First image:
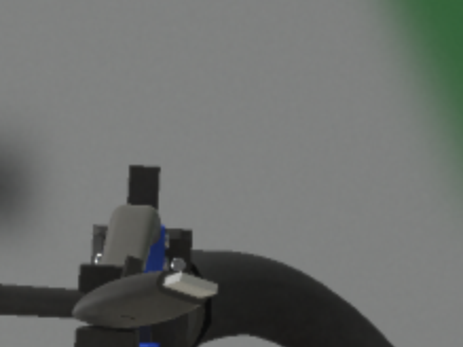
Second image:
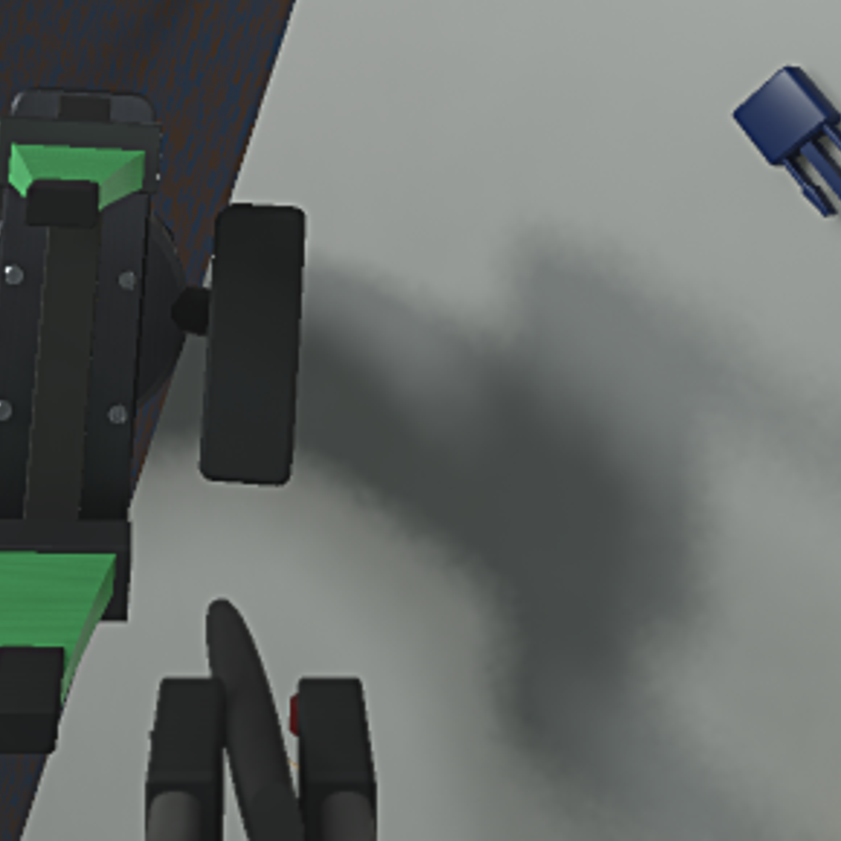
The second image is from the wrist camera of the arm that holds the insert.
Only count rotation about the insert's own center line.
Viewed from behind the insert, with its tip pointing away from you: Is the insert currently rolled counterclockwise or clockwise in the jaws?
counterclockwise
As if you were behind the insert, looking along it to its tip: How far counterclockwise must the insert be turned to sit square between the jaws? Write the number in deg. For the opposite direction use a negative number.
-14
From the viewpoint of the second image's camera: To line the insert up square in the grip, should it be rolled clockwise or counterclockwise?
clockwise
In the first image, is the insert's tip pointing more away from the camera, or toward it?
toward
